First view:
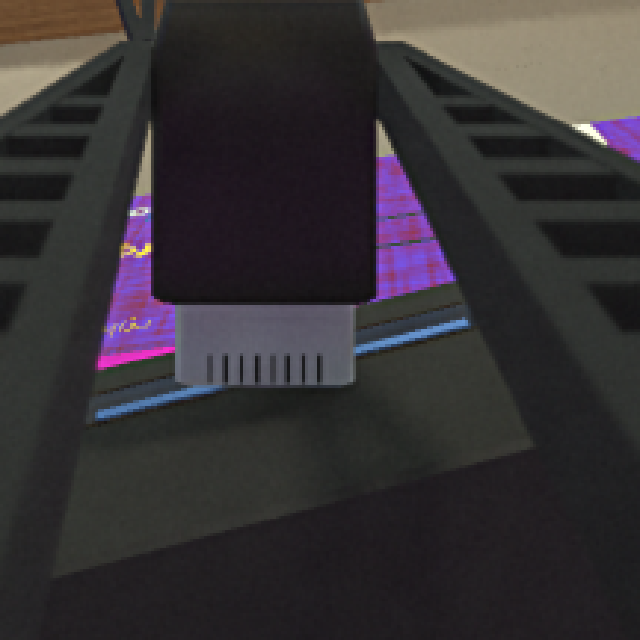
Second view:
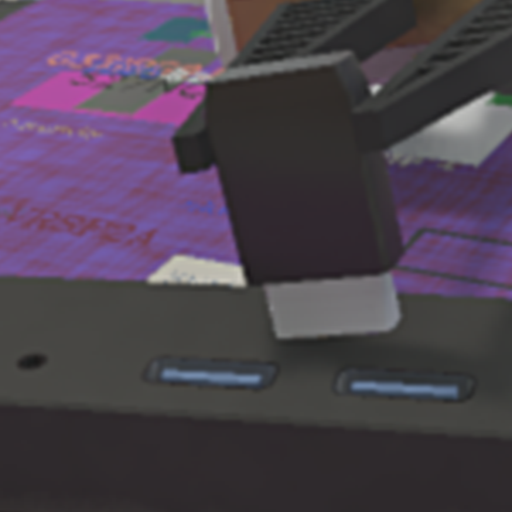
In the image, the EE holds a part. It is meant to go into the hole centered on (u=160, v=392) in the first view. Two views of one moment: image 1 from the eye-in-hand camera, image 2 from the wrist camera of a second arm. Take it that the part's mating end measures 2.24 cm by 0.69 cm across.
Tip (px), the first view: (263,371)
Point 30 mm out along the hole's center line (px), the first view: (120,167)
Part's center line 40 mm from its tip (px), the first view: (263,55)
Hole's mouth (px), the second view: (404,384)
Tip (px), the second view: (338,327)
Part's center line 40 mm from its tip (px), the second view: (288,110)
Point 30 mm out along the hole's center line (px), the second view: (395,226)
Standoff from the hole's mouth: 4.1 mm
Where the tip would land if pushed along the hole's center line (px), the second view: (339,347)
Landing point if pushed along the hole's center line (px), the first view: (269,404)
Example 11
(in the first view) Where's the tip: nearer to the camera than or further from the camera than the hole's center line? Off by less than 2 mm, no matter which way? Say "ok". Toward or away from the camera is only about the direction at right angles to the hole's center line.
Nearer
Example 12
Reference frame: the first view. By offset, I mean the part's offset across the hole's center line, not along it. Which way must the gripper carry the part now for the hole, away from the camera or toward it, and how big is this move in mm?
Away from the camera, 10.6 mm.
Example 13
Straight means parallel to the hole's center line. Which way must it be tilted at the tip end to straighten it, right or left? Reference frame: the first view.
right
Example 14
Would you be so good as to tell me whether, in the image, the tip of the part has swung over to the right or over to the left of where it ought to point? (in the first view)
It has swung 10° over to the left.
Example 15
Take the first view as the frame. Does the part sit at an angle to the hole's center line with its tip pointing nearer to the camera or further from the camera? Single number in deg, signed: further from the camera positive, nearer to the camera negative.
7
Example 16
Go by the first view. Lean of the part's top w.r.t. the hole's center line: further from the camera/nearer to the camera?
Nearer
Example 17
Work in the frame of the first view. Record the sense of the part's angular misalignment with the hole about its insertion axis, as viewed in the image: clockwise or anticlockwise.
clockwise
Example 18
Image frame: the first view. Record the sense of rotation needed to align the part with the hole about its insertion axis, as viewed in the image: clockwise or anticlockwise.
anticlockwise
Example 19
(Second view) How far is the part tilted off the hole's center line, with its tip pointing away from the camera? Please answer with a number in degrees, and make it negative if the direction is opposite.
-9
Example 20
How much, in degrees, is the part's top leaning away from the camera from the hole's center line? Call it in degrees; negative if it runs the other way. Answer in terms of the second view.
9
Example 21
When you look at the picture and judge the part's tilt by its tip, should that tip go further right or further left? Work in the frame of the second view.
The tip should go further left.
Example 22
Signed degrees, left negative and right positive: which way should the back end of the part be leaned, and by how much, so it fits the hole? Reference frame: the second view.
+8°
